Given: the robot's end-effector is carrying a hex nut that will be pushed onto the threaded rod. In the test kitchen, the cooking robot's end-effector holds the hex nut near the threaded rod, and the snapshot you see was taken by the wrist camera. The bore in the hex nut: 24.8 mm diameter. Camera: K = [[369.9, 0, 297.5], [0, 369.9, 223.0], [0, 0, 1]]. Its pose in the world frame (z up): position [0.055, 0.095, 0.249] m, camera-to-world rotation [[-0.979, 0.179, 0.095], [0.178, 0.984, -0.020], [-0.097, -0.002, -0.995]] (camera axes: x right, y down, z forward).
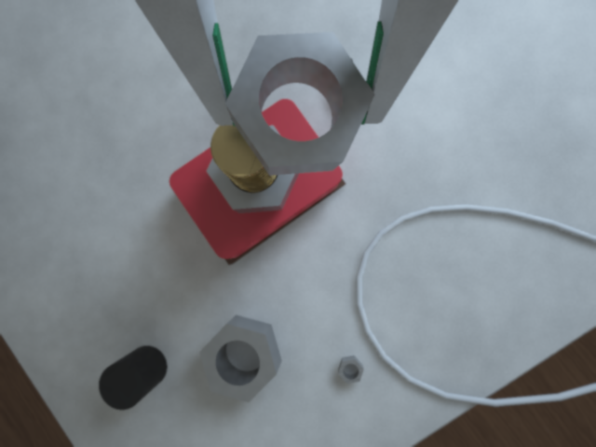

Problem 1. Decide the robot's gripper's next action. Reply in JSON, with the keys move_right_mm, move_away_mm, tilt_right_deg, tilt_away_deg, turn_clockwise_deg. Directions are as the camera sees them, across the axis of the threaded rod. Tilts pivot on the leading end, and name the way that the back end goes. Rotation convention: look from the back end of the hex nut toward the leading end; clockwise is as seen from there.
{"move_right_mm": -22.1, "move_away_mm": -1.2, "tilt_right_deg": -3, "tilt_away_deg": 5, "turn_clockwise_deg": 0}
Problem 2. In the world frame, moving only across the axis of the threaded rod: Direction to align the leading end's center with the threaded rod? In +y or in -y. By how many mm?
3.2 mm +y
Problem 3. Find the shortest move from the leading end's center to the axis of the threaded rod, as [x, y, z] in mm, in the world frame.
[21.7, 3.2, 2.4]
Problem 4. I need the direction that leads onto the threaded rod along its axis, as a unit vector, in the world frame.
[0.10, 0.05, -0.99]
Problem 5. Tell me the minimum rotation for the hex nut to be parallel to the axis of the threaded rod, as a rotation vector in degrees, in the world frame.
[5, 3, 1]
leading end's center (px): (296,118)
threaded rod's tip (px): (240,145)
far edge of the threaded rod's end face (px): (233,118)
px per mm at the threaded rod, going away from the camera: 2.6
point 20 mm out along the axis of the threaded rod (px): (230,128)
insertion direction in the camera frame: [0.01, 0.07, 1.00]
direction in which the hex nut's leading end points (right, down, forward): [-0.07, -0.01, 1.00]
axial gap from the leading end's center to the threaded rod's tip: 9.0 mm
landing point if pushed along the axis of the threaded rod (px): (296,126)
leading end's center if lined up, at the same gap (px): (236,138)
